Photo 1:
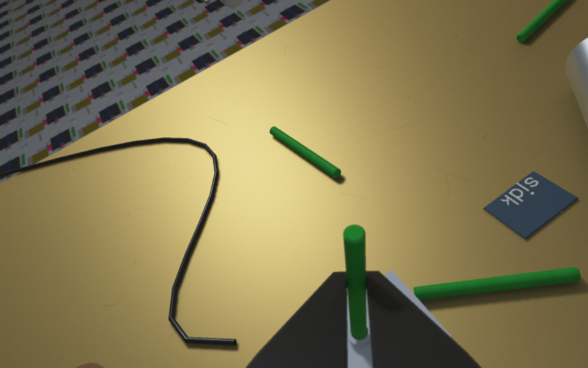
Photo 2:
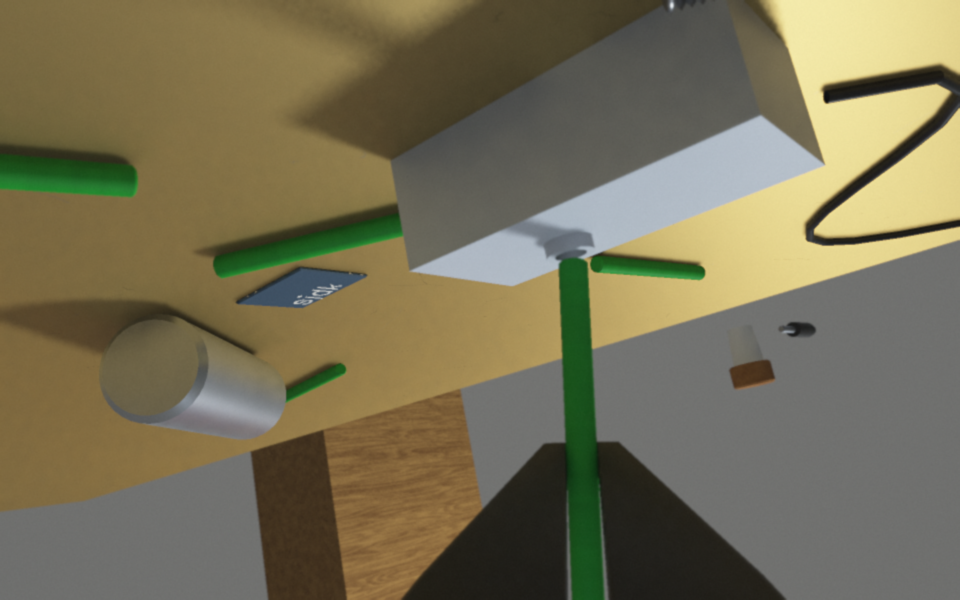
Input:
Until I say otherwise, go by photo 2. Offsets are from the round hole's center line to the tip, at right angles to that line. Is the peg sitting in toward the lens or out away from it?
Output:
in
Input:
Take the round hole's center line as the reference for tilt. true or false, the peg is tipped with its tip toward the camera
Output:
false
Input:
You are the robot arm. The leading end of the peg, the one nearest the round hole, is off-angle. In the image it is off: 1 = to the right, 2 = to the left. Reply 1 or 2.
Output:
1
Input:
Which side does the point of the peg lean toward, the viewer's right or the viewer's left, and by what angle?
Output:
The viewer's right, 10°
